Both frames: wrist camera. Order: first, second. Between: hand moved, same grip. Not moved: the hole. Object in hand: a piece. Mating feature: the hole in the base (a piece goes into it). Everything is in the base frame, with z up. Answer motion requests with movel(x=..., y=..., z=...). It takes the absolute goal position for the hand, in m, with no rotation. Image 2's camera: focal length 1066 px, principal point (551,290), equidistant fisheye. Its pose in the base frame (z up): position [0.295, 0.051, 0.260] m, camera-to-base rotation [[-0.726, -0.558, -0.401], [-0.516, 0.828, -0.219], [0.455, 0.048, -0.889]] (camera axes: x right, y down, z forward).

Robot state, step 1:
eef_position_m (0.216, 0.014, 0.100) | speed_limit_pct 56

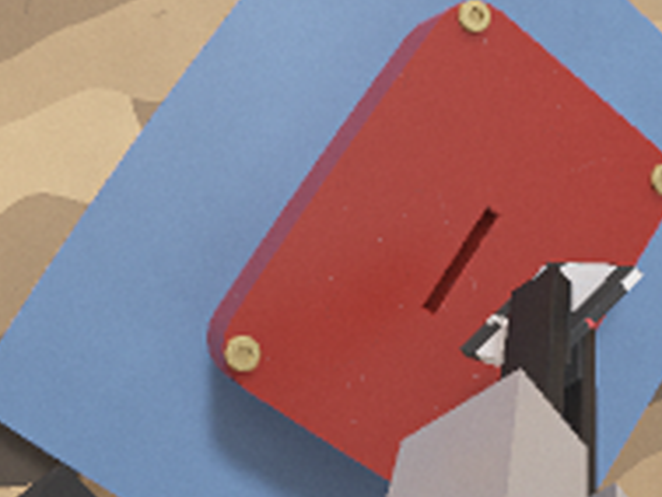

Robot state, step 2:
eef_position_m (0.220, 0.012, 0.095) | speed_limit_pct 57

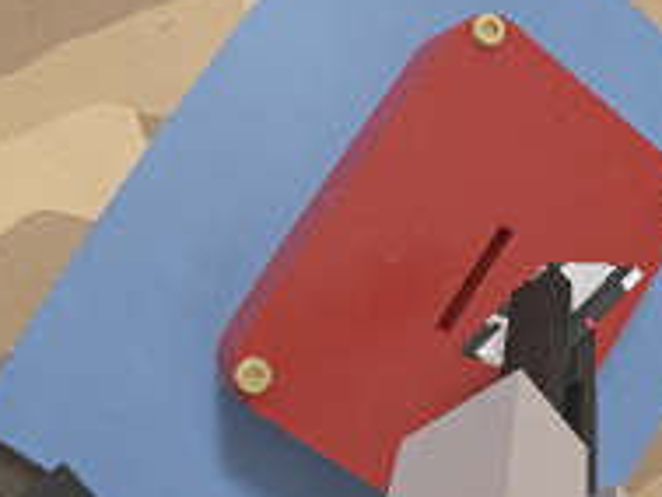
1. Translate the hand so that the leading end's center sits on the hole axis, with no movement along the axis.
movel(x=0.220, y=0.007, z=0.095)
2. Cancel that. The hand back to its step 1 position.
movel(x=0.216, y=0.014, z=0.100)
